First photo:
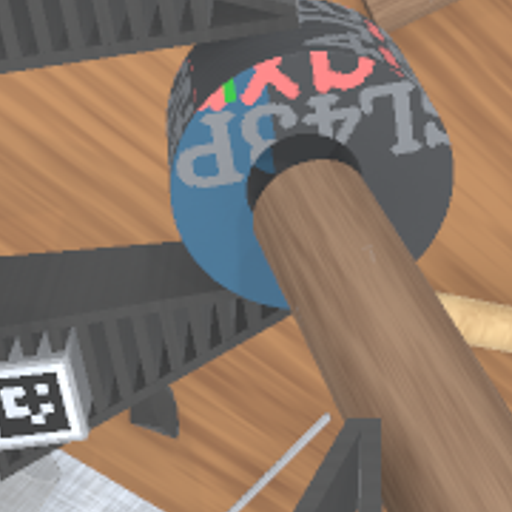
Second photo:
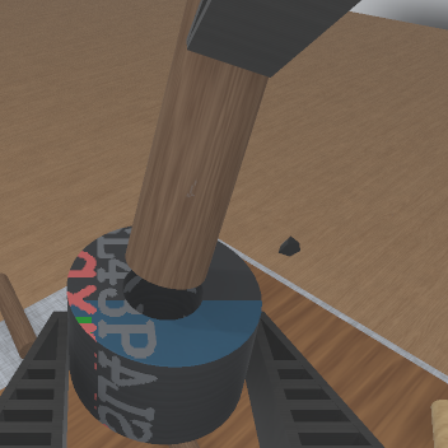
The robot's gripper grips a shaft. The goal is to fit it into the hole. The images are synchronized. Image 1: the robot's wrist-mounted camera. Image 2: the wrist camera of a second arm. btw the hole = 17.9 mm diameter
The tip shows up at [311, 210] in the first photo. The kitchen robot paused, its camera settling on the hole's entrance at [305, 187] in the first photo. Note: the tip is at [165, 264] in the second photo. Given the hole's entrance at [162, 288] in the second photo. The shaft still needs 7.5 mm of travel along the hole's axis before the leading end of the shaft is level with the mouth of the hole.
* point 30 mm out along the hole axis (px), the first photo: [334, 290]

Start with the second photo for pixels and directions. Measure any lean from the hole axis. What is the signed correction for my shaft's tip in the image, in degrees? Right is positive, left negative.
8°

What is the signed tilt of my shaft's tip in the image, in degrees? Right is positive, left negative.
-8°

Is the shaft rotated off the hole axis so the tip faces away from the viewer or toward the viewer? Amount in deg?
toward, 12 deg

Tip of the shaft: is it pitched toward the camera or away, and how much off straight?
Toward, 12°
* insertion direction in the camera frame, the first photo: [-0.15, -0.40, 0.91]
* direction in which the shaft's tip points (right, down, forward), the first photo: [-0.34, -0.52, 0.79]
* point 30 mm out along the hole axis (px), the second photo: [173, 177]
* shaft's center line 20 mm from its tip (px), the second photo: [188, 180]
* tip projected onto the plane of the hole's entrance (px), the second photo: [163, 289]
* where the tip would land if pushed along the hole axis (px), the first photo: [304, 188]
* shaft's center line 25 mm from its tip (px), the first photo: [372, 321]
